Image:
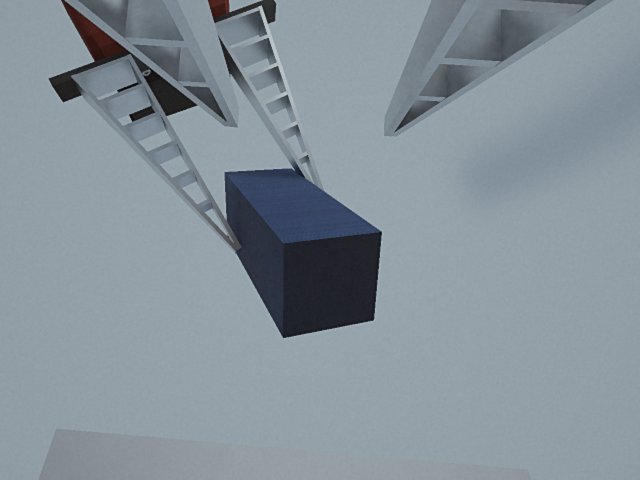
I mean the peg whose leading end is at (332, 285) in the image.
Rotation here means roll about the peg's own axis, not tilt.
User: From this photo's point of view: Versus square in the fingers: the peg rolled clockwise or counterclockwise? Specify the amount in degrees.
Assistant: Clockwise, 21 deg
